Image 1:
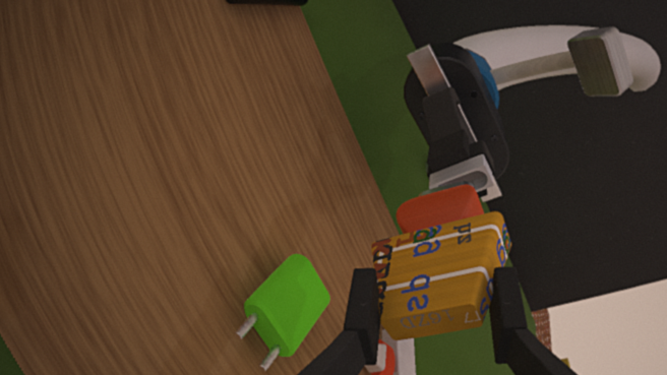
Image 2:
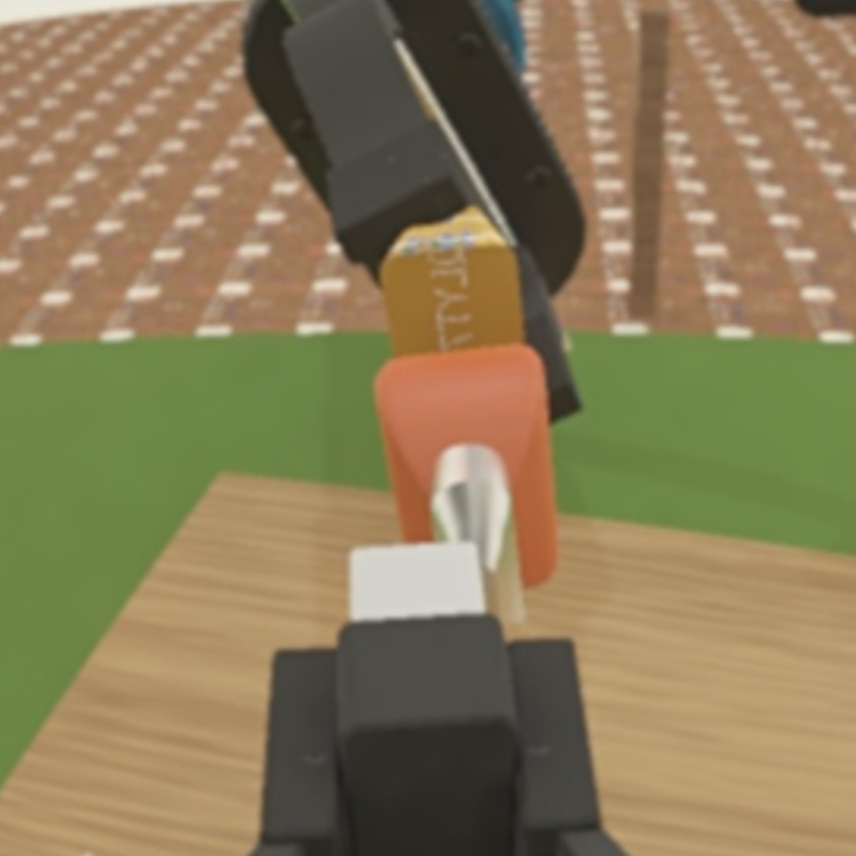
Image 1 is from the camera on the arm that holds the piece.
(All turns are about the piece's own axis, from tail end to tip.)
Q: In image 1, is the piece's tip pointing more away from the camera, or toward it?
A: away
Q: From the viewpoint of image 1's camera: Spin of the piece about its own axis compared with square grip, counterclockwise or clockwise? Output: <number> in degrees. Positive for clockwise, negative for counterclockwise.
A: -20
